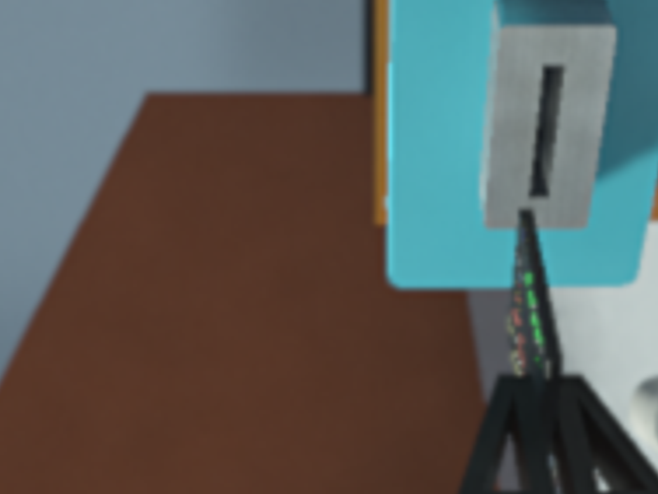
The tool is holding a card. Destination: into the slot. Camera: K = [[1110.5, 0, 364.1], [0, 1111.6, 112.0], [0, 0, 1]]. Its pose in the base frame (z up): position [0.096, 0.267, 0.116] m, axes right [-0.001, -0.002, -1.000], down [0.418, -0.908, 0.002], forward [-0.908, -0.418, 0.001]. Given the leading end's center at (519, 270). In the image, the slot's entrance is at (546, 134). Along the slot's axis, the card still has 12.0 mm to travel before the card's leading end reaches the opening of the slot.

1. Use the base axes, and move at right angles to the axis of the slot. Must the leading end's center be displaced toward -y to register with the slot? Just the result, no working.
no
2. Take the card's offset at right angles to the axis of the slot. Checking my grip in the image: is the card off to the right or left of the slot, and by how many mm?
Left, 7.8 mm
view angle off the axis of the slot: 38°
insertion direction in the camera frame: [0.00, -0.58, 0.81]
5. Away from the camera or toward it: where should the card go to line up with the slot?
Toward it
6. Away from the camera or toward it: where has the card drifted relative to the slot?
Away from it
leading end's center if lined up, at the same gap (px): (557, 184)
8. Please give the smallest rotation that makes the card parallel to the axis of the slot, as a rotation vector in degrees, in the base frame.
[0, 0, -4]
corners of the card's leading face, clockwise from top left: (518, 206), (532, 207), (520, 329), (507, 329)
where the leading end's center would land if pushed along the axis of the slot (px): (511, 218)
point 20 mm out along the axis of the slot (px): (565, 220)
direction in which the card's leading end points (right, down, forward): [0.01, -0.52, 0.85]
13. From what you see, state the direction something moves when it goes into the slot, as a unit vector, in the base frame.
[-0.98, 0.19, 0.00]
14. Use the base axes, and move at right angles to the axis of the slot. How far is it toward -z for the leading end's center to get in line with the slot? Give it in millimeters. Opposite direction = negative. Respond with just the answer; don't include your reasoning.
4.1
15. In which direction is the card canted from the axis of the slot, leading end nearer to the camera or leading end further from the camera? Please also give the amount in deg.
further, 4°
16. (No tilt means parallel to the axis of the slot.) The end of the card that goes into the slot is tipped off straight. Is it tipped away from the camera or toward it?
away
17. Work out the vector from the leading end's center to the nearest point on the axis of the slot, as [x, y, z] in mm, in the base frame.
[3.2, 16.7, -4.1]
